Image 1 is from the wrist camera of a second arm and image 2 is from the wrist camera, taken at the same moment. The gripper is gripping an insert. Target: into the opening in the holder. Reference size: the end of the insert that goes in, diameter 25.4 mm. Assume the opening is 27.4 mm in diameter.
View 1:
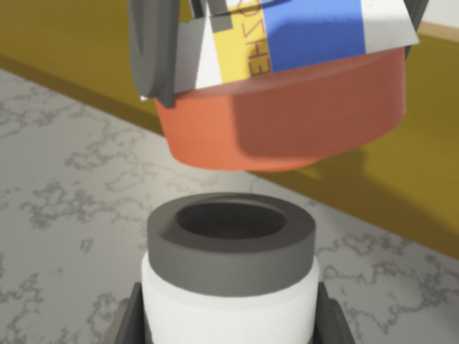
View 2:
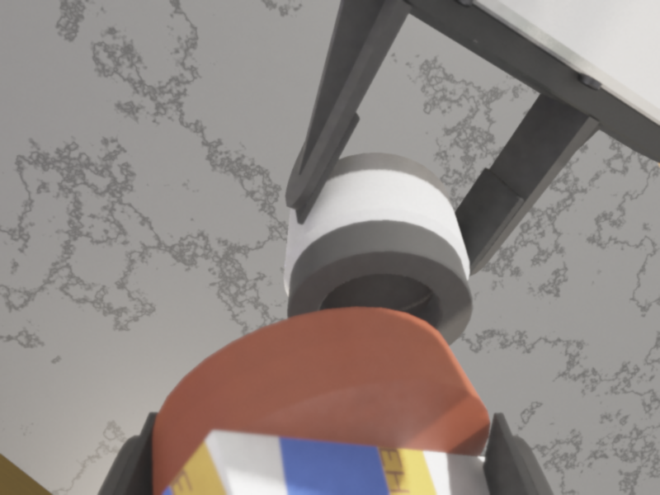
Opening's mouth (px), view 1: (231, 215)
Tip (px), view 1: (284, 151)
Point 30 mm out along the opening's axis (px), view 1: (234, 92)
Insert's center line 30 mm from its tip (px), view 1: (265, 34)
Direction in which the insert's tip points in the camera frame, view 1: [0.21, 0.90, 0.39]
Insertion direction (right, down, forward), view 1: [-0.02, 0.97, 0.23]
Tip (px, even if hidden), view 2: (302, 379)
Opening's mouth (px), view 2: (379, 318)
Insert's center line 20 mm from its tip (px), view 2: (330, 473)
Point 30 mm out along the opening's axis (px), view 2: (392, 448)
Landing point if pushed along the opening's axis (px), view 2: (305, 323)
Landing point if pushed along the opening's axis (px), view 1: (281, 204)

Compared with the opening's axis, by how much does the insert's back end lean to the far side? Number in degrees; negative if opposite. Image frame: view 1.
-11

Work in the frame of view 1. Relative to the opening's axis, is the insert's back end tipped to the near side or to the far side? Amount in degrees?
Near side, 11°

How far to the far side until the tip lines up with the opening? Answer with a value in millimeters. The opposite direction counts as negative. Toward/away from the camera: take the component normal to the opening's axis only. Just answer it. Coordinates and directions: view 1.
-11

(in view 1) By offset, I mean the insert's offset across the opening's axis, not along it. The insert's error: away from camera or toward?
Away from the camera.

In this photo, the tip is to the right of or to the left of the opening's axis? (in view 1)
Right

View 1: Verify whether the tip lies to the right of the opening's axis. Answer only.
Yes
